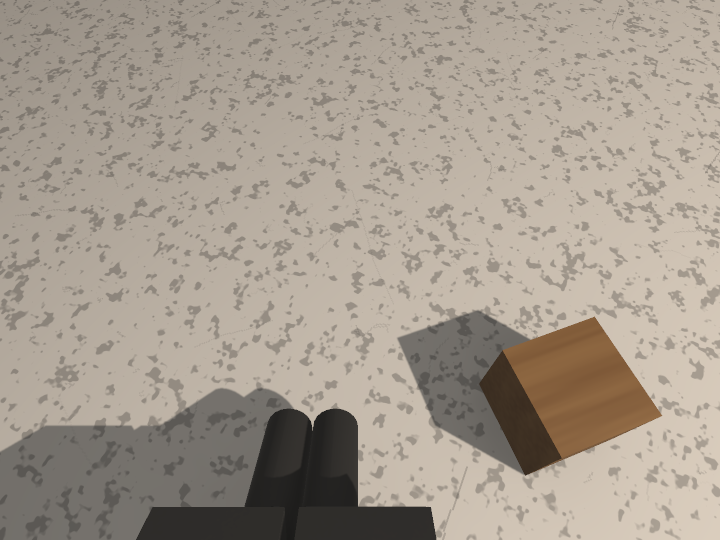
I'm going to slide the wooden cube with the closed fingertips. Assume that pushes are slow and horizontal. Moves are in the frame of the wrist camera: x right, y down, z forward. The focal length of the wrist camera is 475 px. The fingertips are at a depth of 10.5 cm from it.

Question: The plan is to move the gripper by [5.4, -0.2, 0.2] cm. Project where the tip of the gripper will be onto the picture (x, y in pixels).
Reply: [553, 419]

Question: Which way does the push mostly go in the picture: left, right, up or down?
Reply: right

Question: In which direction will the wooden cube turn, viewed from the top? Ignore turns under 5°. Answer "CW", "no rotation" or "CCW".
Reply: CCW
